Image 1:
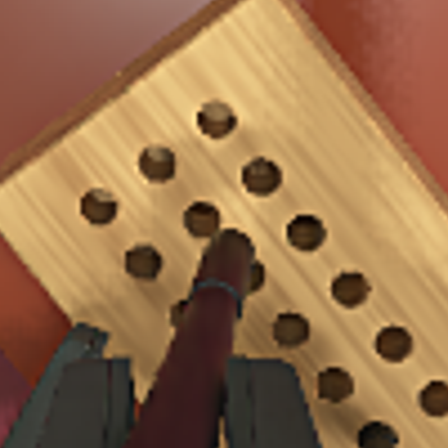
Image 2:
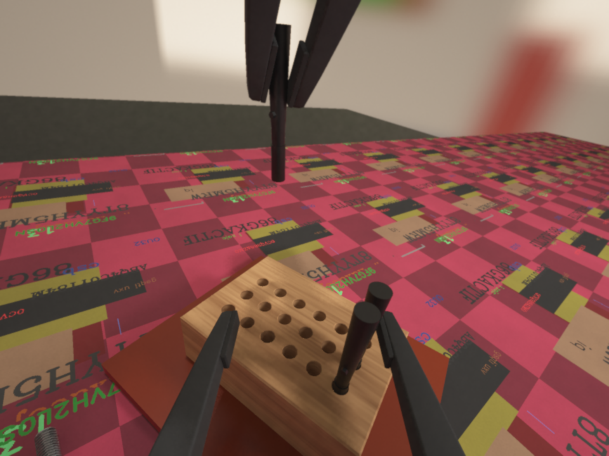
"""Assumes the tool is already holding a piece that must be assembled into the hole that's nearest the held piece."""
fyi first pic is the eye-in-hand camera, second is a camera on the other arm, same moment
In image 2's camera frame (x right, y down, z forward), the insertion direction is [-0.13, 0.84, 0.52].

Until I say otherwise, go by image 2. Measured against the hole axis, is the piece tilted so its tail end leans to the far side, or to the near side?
near side
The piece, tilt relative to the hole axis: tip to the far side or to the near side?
far side
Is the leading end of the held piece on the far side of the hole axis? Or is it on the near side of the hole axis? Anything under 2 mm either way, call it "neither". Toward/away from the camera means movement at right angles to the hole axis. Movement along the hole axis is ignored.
neither
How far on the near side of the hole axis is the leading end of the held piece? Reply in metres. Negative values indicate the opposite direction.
-0.0007
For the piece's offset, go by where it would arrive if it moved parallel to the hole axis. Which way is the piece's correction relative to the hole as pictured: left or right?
Left
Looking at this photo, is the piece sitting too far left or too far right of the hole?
It's sitting too far right.
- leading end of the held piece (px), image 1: (230, 251)
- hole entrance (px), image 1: (215, 120)
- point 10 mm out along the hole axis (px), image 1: (213, 137)
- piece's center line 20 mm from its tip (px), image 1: (206, 333)
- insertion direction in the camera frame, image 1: [0.07, -0.16, 0.99]
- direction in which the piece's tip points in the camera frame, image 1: [0.15, -0.17, 0.97]
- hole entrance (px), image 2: (262, 281)
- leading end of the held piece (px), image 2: (278, 179)
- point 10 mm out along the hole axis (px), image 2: (263, 266)
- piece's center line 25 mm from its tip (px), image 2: (278, 114)
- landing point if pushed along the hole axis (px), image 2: (269, 281)
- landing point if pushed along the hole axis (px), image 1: (239, 121)
